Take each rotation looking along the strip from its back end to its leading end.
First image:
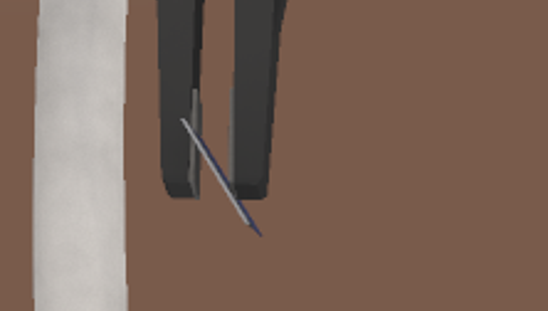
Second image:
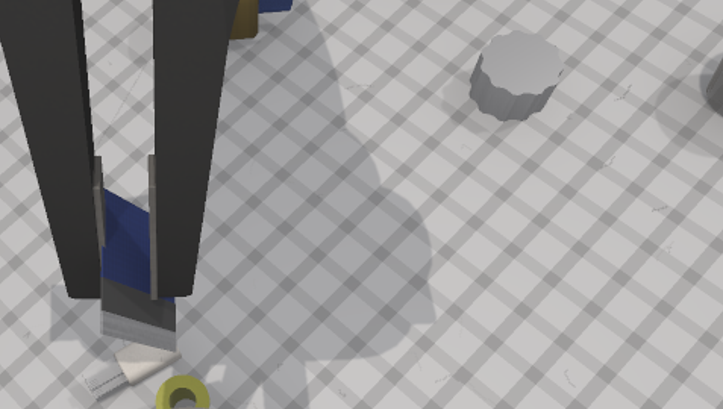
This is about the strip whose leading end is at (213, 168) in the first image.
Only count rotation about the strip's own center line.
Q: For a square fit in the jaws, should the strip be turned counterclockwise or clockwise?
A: counterclockwise

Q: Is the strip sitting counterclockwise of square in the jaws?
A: no
